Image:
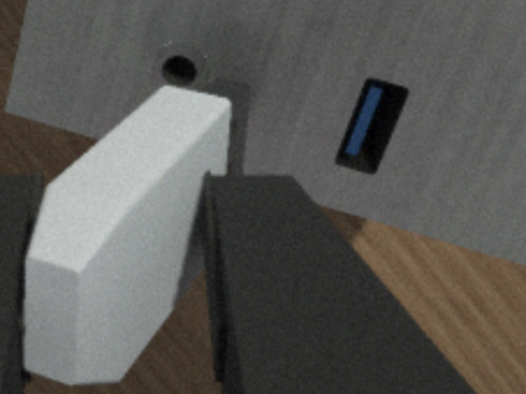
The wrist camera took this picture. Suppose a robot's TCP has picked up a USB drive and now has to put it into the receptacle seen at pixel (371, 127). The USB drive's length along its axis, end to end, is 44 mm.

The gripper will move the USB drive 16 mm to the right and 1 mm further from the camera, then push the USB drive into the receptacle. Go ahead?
Not yet. Tilt the USB drive's tail end 15° to the right and 8° further from the camera, pivoting on its leading end. Roll it 12° clockwise, as seen from its tail end. Then make that move, and guide it straight in.

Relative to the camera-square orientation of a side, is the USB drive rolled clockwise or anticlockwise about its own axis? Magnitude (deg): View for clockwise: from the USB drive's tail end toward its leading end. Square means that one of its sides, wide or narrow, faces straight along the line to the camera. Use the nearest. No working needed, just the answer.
Anticlockwise, 34°
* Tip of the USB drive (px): [229, 126]
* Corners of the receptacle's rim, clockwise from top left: [366, 76], [411, 88], [375, 176], [332, 163]
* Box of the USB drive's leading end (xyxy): [207, 75, 251, 176]
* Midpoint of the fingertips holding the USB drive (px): [122, 196]
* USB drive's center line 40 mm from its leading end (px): [72, 297]
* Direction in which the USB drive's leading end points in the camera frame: [0.42, -0.29, 0.86]
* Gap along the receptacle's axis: 5 mm
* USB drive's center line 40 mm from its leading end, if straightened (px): [186, 370]
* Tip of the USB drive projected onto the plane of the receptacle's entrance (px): [232, 107]
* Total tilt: 16°
